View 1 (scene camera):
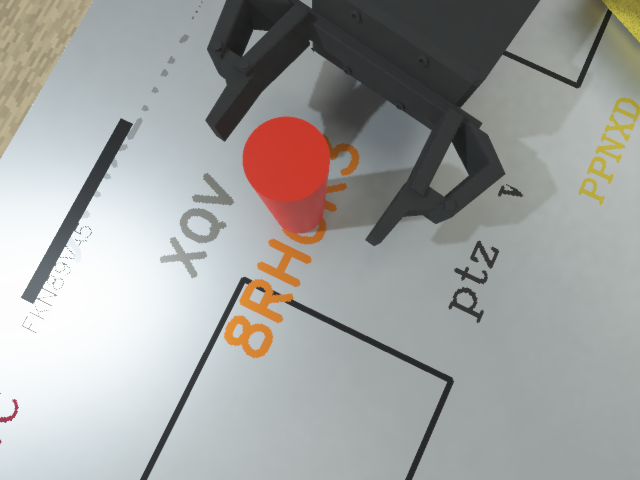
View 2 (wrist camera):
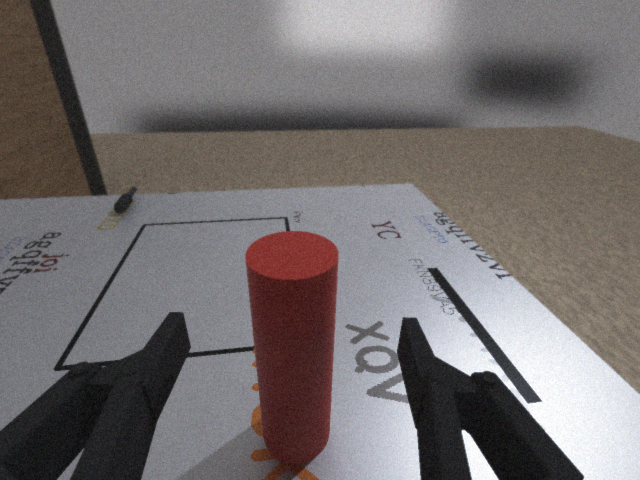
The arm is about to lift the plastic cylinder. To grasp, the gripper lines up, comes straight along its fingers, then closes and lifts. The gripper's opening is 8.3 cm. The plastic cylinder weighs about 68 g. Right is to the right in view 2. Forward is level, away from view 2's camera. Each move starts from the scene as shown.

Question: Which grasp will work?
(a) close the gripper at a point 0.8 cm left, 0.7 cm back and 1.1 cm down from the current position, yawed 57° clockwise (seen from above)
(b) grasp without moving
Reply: (b)
